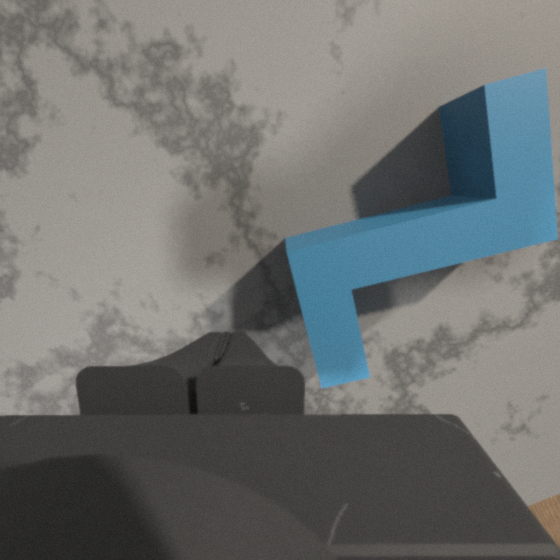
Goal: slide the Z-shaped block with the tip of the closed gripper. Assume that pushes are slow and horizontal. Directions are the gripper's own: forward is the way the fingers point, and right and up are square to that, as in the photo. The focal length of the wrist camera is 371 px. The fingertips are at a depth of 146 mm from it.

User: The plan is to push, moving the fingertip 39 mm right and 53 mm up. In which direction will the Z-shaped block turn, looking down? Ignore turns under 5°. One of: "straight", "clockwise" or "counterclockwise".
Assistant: clockwise
